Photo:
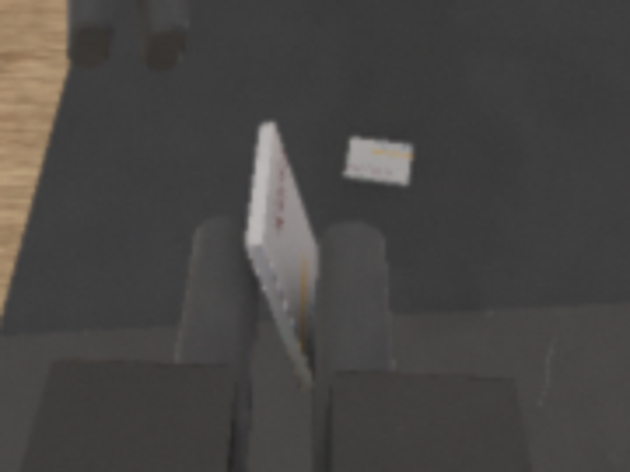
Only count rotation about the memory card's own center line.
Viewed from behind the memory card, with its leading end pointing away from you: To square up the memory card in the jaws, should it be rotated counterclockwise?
No

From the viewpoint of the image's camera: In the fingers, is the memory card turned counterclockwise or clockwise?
Counterclockwise

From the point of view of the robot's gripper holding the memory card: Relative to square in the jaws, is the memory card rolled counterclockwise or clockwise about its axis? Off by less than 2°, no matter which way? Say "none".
Counterclockwise
